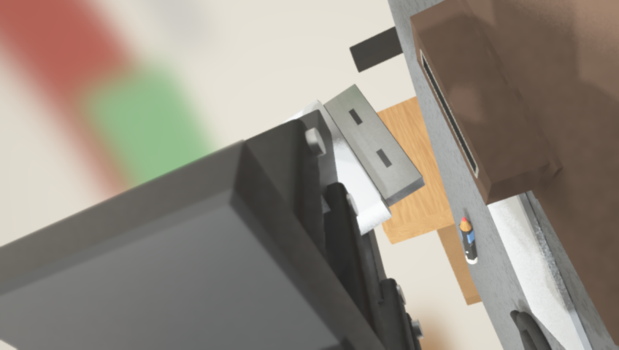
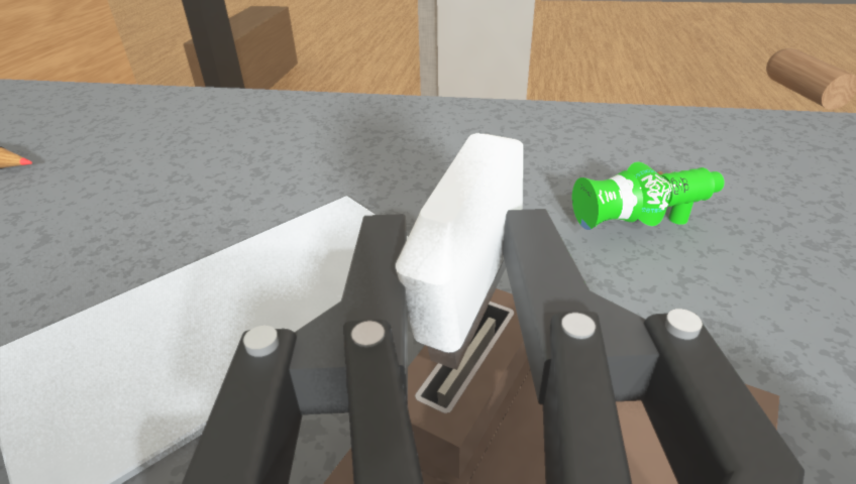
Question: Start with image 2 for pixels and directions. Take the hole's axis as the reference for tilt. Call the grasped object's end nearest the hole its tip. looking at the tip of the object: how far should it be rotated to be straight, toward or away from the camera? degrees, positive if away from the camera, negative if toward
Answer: -11°
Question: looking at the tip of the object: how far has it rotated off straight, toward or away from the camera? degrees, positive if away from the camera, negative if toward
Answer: +11°
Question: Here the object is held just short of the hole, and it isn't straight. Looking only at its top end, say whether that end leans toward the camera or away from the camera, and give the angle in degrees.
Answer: Toward the camera, 11°
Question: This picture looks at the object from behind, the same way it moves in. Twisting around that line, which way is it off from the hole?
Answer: Counterclockwise.
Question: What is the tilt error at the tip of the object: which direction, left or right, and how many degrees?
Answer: Right, 5°
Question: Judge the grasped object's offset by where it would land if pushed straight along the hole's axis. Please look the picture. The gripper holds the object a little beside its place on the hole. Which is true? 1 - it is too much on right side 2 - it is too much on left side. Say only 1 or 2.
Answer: 1
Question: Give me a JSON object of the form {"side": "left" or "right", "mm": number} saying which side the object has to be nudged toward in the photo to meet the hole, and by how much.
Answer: {"side": "left", "mm": 1}
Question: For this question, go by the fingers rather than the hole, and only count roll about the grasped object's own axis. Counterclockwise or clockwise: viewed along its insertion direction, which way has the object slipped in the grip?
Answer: It has slipped clockwise in the grip.
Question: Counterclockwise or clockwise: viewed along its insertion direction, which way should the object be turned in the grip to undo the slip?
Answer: It should be turned counterclockwise in the grip.
